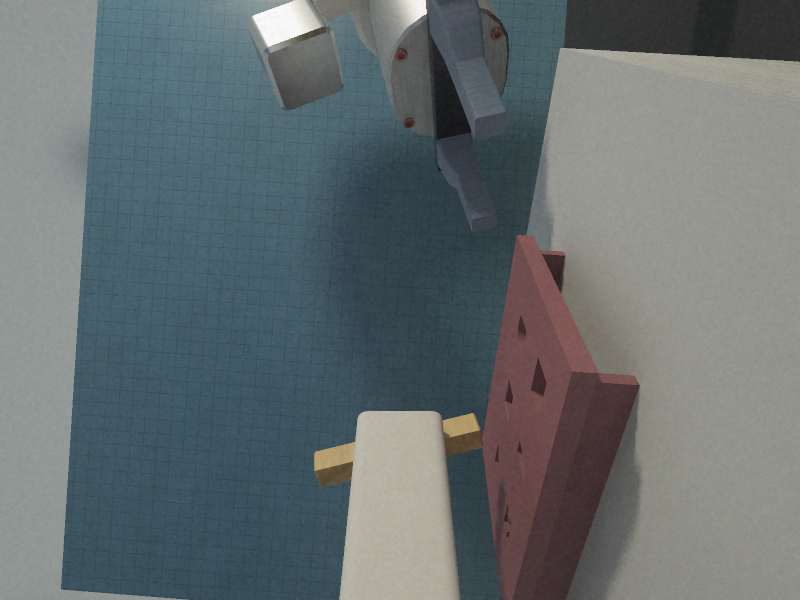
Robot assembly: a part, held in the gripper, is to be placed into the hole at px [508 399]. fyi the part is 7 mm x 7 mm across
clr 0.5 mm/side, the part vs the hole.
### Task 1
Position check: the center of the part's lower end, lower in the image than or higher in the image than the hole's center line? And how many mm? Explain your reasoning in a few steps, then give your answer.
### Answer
Tip at (479, 429), hole at (508, 399)
Gap along the axis ≈ 8.0 mm
Pushed straight in, it lands at (507, 431)
Its miss has a component of 32.6 px toward the bottom of the picture
Scale that way ≈ 3.55 px/mm
Offset = 32.6 / 3.55 = 9.2 mm
Final answer: Lower, 9.2 mm
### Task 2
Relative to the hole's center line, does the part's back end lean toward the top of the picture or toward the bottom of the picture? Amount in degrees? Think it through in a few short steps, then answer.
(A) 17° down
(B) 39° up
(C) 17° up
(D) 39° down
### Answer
Tip at (479, 429)
30 mm back along its center line: (377, 454)
If it were straight, that would be at (375, 422)
The difference has a component of 32.5 px toward the bottom of the picture
At about 3.6 px/mm, that's 32.5 / 3.6 = 9.0 mm
Its back end leans asin(9.0 / 30) = 17° that way, so its tip points toward the top of the picture
Final answer: A
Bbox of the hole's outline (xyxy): [504, 379, 512, 419]
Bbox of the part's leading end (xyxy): [475, 414, 483, 444]
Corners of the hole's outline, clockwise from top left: (508, 379), (512, 397), (508, 419), (504, 401)
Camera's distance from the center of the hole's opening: 15.4 cm
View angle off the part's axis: 84°
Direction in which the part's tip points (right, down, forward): [0.97, -0.24, 0.01]
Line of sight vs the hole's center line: 79°
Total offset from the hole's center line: 9.2 mm
